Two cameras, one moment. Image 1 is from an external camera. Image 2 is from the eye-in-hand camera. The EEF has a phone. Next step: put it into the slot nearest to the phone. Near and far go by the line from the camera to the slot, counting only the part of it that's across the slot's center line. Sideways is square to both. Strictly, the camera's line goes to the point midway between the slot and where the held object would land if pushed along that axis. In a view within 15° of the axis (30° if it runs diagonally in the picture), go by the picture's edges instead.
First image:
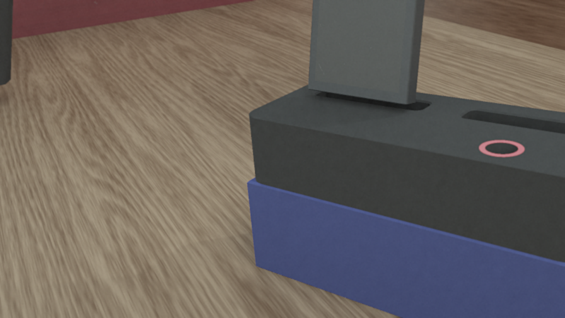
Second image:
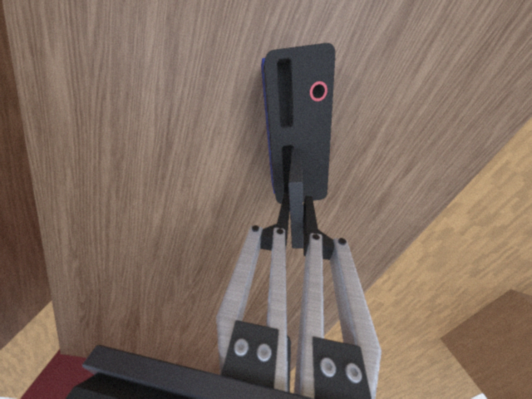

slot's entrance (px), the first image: (370, 98)
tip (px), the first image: (359, 96)
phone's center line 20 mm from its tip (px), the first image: (362, 54)
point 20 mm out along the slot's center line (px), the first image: (369, 58)
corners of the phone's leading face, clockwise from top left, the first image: (308, 89), (317, 87), (415, 103), (406, 105)
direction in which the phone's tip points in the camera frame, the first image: [-0.05, 0.97, 0.25]
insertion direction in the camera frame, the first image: [0.08, 0.92, 0.38]
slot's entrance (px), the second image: (288, 171)
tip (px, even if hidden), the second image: (297, 172)
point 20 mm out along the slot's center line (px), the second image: (291, 177)
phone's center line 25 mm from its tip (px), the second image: (297, 180)
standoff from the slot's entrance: 3.8 mm
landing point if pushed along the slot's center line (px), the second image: (296, 171)
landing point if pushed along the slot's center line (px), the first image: (359, 103)
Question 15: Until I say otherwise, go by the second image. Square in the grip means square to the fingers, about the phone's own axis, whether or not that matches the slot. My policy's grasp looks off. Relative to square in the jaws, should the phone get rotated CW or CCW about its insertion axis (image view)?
CW
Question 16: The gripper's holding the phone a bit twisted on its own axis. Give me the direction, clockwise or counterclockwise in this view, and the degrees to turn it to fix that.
Clockwise, 10°
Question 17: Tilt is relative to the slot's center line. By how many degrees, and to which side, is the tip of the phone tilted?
10° to the right
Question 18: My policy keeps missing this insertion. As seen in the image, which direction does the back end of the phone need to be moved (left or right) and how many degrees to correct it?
Right, 10 degrees
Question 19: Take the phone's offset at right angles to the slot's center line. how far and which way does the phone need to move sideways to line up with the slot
7.9 mm left
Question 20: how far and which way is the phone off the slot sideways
7.9 mm right
